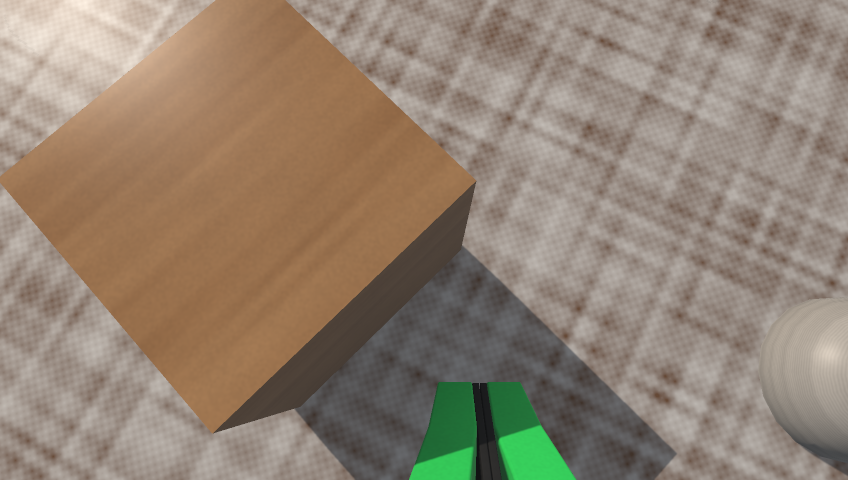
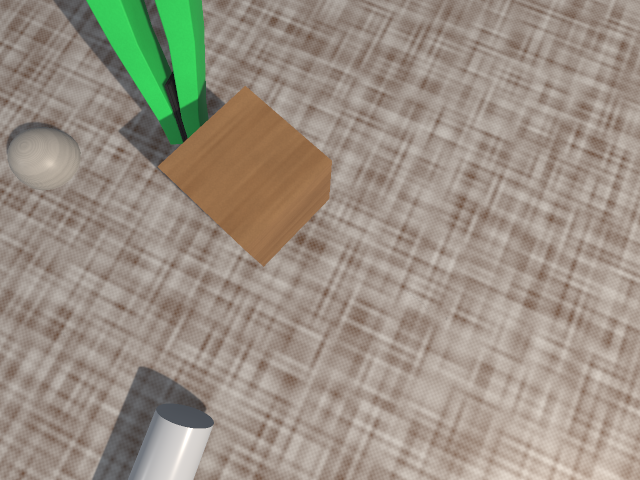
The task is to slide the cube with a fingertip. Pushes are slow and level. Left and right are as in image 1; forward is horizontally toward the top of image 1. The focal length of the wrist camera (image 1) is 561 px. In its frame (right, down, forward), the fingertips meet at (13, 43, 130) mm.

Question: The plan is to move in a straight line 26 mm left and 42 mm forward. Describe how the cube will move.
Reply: It slides, and turns counterclockwise by about 25° (seen from above).
